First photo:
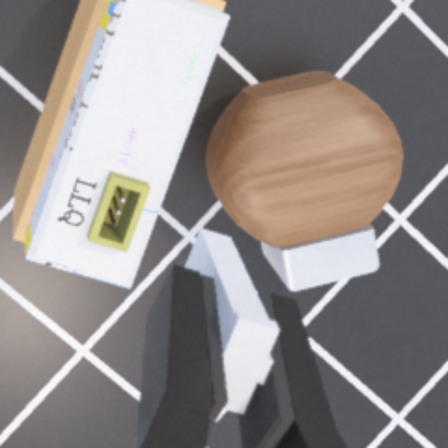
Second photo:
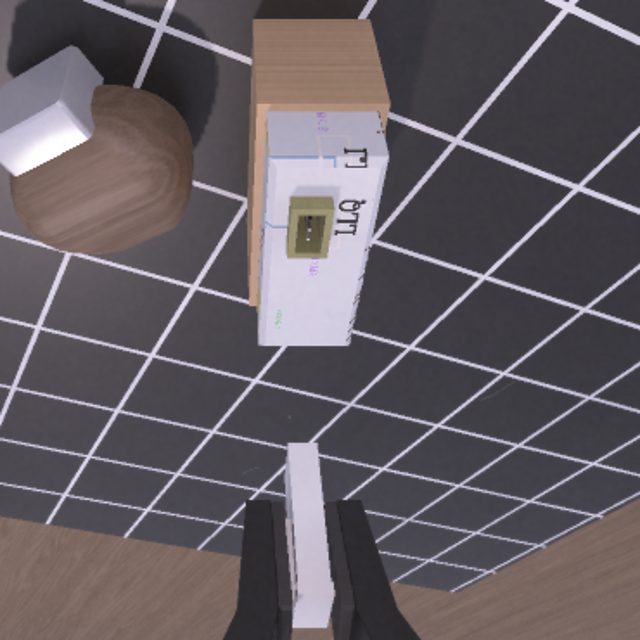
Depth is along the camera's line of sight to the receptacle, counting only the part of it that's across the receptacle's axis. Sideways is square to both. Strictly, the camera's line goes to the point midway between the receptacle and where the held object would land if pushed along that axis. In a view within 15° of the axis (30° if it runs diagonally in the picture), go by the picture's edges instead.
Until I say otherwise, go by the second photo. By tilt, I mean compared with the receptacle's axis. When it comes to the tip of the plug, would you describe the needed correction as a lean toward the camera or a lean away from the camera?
Toward
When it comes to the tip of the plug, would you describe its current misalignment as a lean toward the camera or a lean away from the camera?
Away
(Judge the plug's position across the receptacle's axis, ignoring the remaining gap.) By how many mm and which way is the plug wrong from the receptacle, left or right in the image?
6 mm left
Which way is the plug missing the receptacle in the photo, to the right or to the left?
It's missing it to the left.
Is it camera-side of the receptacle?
No.
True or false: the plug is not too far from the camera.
False
